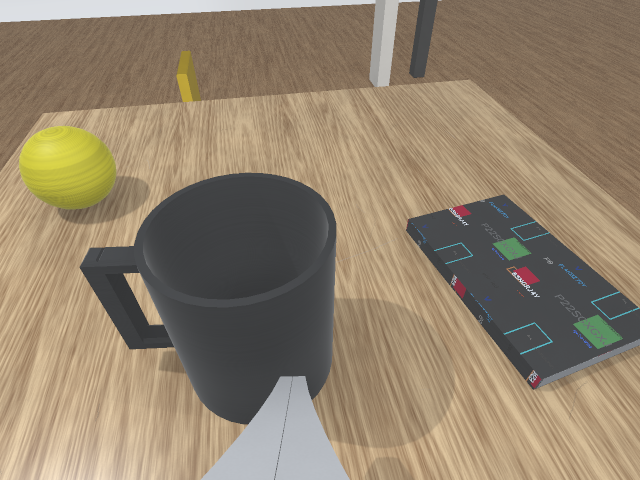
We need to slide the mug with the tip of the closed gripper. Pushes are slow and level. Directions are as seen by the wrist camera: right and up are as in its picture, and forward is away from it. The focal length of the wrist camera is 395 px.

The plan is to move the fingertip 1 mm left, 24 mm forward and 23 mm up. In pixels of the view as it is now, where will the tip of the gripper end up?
(295, 322)

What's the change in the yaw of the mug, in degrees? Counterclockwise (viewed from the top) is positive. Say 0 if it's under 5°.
13

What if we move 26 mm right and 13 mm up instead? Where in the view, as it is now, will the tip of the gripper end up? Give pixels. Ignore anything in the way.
(360, 358)

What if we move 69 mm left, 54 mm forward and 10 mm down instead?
(169, 371)
